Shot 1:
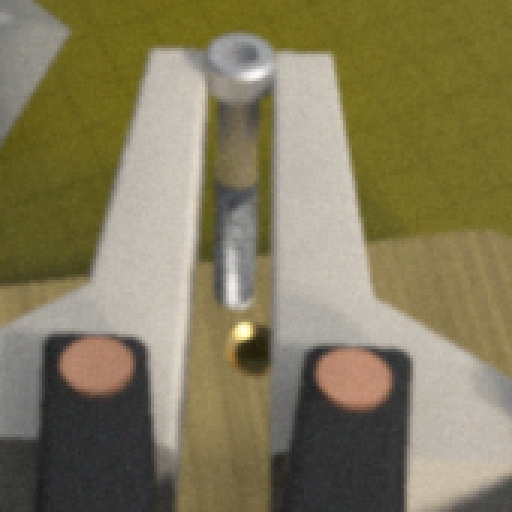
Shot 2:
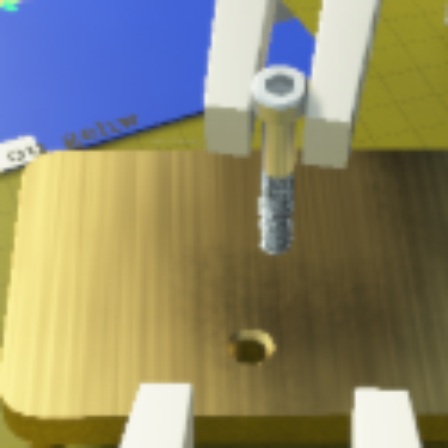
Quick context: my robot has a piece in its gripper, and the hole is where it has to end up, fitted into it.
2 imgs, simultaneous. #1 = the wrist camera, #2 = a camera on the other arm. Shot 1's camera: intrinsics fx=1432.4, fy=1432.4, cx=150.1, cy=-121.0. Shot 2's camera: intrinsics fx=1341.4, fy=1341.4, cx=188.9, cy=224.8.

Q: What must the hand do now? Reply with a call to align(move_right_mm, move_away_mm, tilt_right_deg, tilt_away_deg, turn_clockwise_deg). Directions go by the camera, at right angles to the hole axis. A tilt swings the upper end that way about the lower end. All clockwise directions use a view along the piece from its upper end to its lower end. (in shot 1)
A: align(2.2, 3.6, -1, -10, 0)
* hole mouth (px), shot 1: [254, 350]
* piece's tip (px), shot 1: [233, 295]
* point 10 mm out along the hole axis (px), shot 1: [255, 299]
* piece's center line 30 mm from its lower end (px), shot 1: [240, 55]
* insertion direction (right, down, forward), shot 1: [0.04, 0.74, 0.67]
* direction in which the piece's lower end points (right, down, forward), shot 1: [0.01, 0.85, 0.53]
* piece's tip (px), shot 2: [276, 243]
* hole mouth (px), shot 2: [250, 346]
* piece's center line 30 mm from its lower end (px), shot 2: [280, 86]
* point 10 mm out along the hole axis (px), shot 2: [253, 296]
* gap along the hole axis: 17 mm
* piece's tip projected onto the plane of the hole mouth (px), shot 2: [270, 328]
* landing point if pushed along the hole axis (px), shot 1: [233, 380]
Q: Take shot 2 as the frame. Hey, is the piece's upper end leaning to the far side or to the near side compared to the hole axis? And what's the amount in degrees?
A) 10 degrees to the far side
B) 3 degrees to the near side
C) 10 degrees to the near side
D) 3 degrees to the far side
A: C
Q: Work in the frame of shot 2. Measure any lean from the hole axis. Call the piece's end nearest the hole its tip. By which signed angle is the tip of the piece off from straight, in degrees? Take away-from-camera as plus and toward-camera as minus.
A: +10°
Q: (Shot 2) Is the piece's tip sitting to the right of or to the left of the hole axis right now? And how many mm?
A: right, 2 mm
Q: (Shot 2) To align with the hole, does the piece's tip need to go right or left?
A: left
